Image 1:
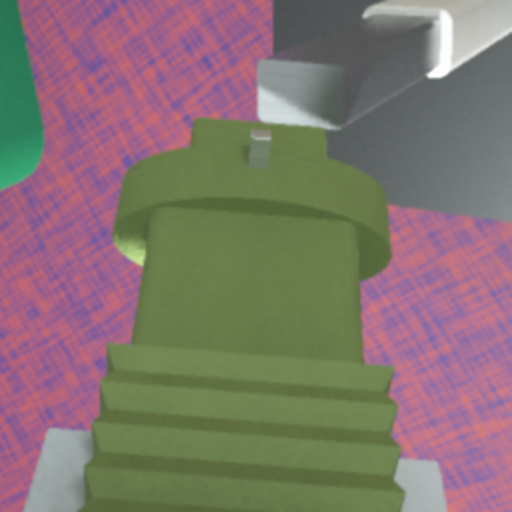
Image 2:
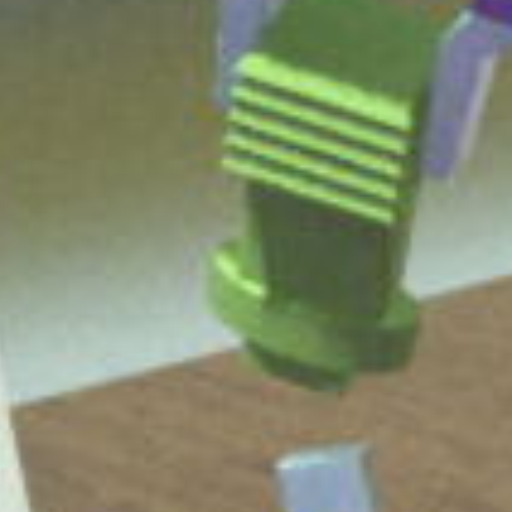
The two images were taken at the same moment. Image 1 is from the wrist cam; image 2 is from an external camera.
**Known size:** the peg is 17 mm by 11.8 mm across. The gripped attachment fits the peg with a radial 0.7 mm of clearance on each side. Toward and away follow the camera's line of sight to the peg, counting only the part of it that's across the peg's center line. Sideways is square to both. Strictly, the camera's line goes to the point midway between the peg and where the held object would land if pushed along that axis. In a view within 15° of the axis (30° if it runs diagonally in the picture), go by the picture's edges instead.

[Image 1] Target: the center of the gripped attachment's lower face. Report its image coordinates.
[256, 158]
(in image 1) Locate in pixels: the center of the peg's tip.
[299, 94]
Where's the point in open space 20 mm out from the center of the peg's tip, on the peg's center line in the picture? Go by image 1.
[249, 119]
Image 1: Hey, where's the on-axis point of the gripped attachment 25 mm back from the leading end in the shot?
[250, 272]
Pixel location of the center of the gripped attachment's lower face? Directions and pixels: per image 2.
[305, 359]
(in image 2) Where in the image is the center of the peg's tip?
[323, 455]
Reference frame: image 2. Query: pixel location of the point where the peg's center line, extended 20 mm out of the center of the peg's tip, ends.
[305, 358]
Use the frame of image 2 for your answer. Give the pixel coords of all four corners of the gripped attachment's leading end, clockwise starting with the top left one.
[270, 319], [371, 353], [341, 401], [238, 366]
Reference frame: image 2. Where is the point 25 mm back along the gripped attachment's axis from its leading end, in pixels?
[321, 261]
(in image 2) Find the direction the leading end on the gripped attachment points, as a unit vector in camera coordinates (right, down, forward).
[-0.24, 0.78, 0.58]
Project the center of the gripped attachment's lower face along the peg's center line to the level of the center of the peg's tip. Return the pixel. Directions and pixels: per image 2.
[325, 462]
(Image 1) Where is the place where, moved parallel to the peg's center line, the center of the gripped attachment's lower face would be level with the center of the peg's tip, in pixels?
[308, 128]
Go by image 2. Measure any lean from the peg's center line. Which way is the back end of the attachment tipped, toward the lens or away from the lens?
Toward the lens
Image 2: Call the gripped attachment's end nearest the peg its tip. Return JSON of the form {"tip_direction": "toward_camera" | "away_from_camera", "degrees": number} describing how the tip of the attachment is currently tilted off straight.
{"tip_direction": "away_from_camera", "degrees": 31}
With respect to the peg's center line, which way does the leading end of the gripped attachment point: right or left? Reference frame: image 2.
Left
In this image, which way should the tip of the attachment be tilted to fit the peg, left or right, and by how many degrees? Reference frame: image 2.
Right, 15 degrees
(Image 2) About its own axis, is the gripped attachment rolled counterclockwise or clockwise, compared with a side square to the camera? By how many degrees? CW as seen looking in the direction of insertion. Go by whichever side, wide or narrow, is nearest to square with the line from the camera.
16° clockwise
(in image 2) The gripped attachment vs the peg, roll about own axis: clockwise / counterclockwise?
Clockwise
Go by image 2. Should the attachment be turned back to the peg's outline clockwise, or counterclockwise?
counterclockwise
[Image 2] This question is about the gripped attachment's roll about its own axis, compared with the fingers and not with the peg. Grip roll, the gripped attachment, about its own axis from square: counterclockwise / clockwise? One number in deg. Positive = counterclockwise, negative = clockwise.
0
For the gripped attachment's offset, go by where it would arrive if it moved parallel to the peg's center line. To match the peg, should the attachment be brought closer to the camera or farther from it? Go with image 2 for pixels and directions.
Farther
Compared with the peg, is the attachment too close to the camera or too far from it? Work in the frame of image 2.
Too close
